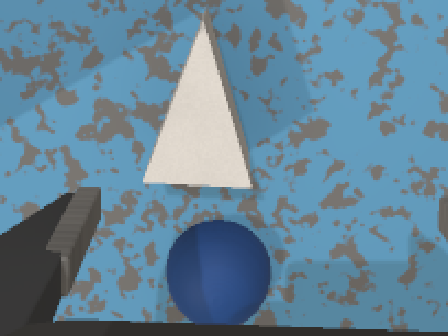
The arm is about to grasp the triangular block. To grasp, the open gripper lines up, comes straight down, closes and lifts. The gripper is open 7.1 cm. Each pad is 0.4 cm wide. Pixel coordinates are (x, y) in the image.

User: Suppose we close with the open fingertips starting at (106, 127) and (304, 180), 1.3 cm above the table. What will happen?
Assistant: It's held firmly, and lifts cleanly.
